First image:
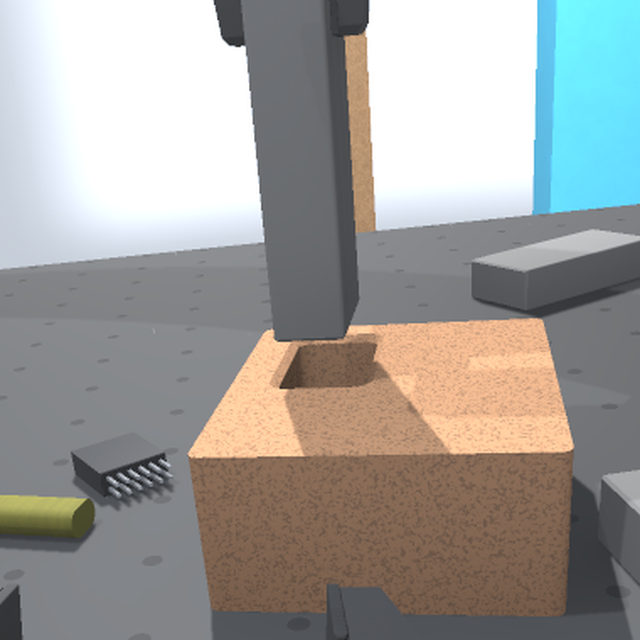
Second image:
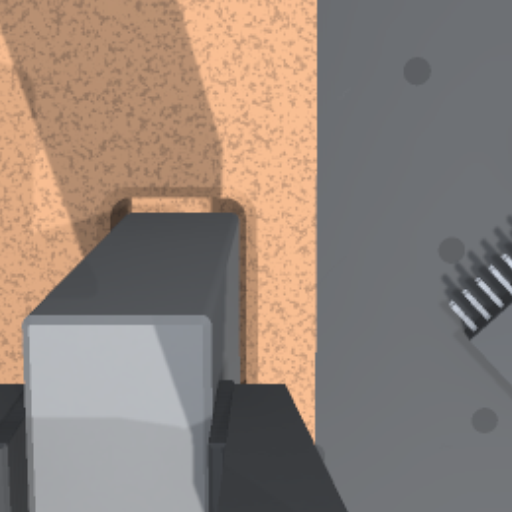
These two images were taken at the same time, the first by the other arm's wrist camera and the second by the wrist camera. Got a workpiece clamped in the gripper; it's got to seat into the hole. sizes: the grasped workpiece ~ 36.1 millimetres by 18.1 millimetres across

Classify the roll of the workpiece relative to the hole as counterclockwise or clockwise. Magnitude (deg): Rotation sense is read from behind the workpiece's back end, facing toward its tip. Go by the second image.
0 deg

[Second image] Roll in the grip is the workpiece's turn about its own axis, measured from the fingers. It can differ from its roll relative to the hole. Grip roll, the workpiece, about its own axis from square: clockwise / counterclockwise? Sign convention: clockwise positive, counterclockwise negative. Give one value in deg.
0

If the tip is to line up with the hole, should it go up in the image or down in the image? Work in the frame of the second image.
Down

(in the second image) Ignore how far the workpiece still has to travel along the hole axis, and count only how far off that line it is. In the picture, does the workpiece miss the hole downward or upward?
It misses upward in the picture.

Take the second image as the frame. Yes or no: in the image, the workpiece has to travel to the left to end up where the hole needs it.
Yes

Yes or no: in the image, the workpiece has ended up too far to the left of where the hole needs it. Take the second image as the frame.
No

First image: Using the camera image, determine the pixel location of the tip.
(319, 321)

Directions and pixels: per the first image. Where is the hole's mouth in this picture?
(329, 359)

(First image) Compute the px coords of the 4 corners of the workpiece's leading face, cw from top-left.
(298, 304), (356, 302), (342, 339), (277, 342)

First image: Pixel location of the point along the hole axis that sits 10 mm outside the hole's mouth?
(326, 323)

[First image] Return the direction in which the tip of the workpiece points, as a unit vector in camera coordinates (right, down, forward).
[0.09, 0.89, 0.45]

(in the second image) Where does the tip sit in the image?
(183, 323)

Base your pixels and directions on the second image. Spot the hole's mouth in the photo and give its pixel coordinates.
(178, 318)

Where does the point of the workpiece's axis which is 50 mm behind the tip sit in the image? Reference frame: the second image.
(151, 411)

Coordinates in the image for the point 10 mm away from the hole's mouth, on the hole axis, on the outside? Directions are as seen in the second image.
(173, 331)

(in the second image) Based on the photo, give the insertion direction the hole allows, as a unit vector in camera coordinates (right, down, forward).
[0.00, -0.18, 0.98]

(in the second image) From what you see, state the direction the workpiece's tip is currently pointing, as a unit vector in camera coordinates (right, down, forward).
[0.00, -0.18, 0.98]

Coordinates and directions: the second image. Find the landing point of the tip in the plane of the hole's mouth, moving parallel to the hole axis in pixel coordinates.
(188, 309)

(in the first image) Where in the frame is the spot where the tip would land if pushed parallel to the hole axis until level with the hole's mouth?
(322, 361)
